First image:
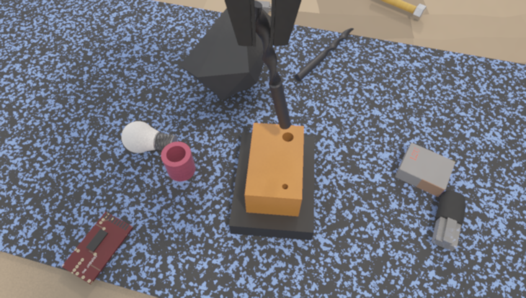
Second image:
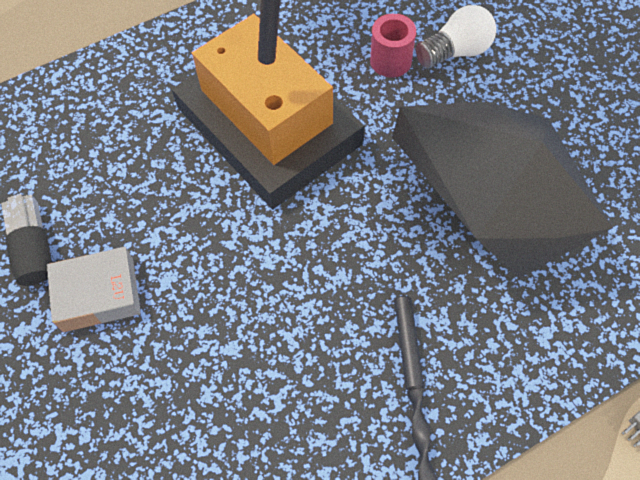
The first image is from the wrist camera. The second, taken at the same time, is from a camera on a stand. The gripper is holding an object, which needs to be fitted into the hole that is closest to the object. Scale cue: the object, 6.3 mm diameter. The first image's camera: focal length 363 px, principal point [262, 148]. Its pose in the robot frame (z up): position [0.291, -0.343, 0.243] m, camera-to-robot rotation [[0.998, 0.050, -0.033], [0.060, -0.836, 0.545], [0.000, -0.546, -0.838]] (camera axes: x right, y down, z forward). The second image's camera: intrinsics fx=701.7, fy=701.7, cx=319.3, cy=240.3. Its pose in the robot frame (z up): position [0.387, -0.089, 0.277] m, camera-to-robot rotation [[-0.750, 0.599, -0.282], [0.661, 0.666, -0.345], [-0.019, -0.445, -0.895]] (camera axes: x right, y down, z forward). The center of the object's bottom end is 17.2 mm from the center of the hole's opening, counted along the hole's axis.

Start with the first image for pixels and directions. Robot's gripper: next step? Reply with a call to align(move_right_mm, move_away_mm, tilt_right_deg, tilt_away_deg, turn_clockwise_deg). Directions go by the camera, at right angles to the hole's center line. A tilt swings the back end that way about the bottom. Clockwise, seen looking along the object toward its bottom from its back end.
align(2.0, 4.7, 11, 1, 0)
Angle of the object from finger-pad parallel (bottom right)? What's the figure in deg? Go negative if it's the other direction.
+11
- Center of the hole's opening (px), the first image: [287, 137]
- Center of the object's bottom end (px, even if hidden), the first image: [285, 125]
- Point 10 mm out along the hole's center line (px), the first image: [288, 126]
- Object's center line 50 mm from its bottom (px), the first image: [268, 55]
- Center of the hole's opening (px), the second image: [273, 102]
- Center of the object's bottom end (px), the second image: [266, 60]
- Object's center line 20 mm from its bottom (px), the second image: [269, 12]
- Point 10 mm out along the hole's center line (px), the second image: [271, 84]
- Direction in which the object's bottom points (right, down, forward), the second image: [-0.12, 0.56, 0.82]
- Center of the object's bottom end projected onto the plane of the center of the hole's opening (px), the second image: [270, 91]
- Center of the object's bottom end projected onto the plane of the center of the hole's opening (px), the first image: [283, 143]
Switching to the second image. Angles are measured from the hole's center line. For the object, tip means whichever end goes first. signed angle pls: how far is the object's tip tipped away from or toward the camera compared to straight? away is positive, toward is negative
-7°
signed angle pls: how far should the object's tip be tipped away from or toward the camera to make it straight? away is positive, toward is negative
+7°
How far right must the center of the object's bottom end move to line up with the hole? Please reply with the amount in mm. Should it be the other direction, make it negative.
+0.7
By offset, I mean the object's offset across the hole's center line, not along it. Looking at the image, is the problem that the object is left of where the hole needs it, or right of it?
It's left of it.
